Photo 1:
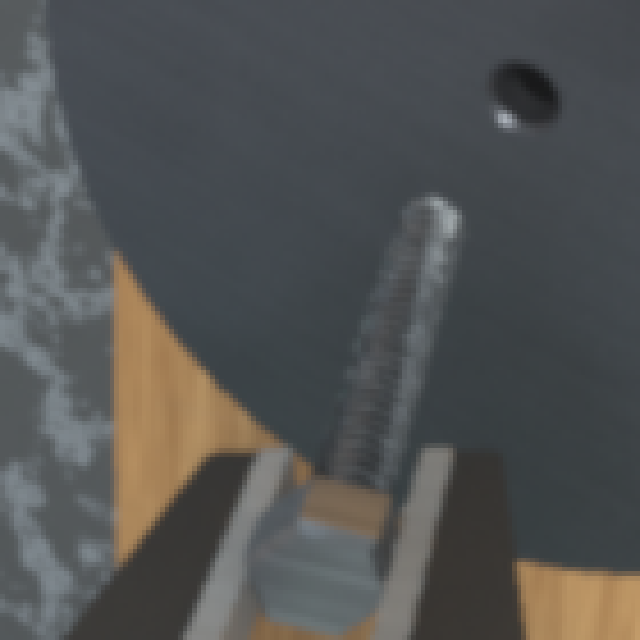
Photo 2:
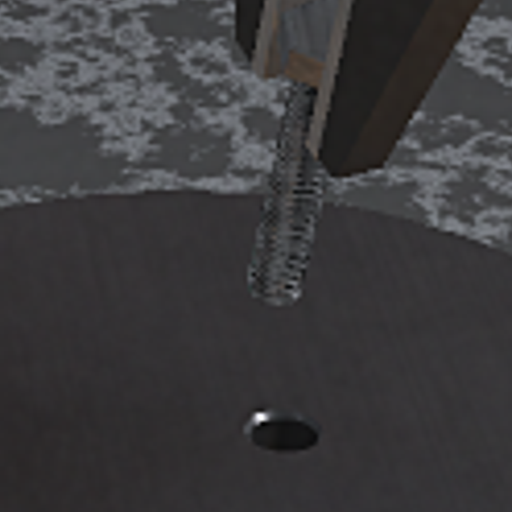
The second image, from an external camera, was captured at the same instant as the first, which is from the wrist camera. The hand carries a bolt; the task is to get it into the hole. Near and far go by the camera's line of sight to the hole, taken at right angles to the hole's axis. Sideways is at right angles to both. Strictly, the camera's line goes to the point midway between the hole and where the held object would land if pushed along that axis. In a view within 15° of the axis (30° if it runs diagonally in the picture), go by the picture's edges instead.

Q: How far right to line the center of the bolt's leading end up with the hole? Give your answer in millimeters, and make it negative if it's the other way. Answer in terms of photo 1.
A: -1.2

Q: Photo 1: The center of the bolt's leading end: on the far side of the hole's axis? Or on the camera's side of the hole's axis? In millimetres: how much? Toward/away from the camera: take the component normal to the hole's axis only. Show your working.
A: Photo 1: tip at [432, 223], hole at [523, 97]
Photo 2: tip at [273, 287], hole at [283, 430]
Let g be the gap along the axis, d the offset away from photo 1's camera, and s the offset to the right in photo 1
s ≈ 1.2 mm
In photo 1 it looks 13.4 mm out along the axis: 0.66 g + 0.76 d = 13.4
In photo 2 it looks -1.8 mm across the axis (right is positive): -1.0 d - 0.09 s = -1.8
Solving: g = 18.4 mm, d = 1.7 mm
Answer: Far side, 1.7 mm
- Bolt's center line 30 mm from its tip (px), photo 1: [345, 501]
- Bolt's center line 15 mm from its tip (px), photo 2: [297, 186]
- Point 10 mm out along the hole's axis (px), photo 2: [287, 352]
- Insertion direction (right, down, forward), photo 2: [0.03, 0.86, 0.51]
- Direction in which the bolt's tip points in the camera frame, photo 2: [-0.06, 0.67, 0.74]
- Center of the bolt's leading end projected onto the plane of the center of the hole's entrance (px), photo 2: [267, 435]
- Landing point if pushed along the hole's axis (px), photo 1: [523, 115]

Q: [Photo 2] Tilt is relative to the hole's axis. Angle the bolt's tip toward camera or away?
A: toward

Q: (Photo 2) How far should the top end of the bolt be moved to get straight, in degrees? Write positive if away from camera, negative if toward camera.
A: +16°
